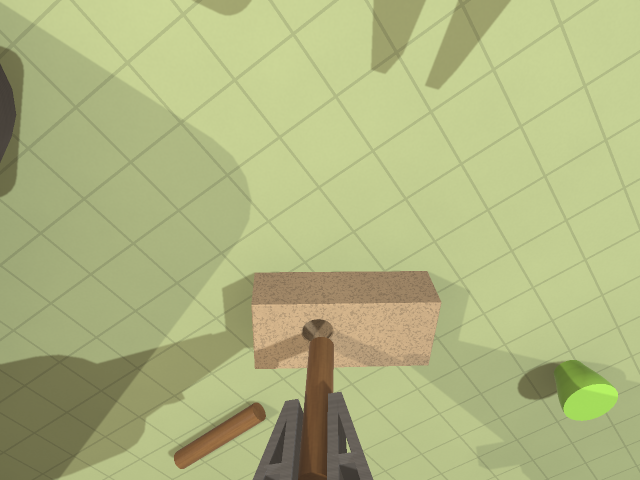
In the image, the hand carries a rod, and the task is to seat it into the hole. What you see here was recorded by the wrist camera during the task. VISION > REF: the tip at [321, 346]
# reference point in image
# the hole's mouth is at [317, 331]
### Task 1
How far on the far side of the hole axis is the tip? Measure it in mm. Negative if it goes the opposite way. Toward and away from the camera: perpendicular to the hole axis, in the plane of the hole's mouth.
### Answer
1
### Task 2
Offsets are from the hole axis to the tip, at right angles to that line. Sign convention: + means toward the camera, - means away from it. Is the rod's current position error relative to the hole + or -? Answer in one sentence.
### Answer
The error is -.
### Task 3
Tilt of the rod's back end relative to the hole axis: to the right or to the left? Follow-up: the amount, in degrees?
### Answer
6° left
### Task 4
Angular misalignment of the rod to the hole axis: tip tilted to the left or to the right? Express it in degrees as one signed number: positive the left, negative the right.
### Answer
-6
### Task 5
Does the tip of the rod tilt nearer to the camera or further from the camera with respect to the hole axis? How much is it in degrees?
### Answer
1° further
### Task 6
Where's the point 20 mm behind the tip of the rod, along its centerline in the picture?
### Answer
[318, 397]
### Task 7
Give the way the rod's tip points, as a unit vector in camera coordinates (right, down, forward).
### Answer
[0.04, -0.50, 0.87]
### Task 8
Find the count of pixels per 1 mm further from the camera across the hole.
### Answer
2.4
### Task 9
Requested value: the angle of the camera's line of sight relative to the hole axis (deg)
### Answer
42
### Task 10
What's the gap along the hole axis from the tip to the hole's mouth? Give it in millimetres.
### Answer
5 mm
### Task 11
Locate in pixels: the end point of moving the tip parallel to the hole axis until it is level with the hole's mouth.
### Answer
[320, 335]
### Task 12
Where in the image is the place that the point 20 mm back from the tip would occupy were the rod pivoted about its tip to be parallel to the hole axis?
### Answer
[326, 398]
